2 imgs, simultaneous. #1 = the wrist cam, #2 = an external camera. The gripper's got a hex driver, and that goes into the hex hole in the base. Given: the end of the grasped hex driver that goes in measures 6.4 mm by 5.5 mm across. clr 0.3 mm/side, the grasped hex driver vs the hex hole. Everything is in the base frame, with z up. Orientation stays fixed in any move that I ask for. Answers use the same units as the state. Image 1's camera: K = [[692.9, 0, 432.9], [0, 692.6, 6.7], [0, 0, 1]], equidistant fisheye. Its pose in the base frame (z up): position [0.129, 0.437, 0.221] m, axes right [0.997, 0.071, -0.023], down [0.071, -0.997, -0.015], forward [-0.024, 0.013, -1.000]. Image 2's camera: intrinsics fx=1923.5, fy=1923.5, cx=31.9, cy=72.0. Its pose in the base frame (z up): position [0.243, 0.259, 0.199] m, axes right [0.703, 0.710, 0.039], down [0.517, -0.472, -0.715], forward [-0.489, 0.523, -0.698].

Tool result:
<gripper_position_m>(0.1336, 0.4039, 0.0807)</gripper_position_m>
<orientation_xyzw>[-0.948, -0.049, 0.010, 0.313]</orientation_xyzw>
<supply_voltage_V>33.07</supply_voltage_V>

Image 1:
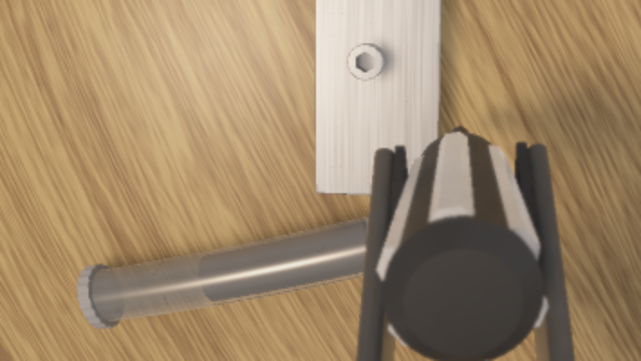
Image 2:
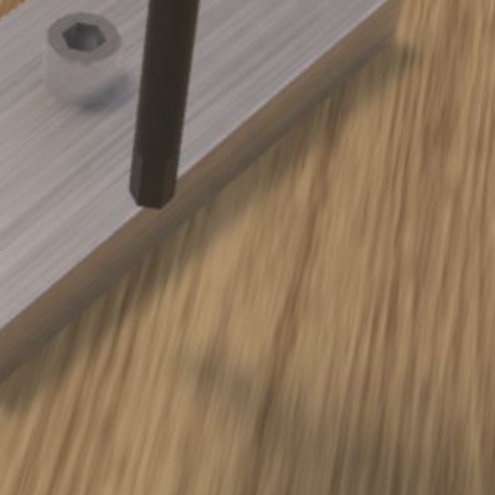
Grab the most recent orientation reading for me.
[-0.948, -0.049, 0.010, 0.313]
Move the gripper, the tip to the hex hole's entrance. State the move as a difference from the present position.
(-0.0323, 0.0205, -0.0058)
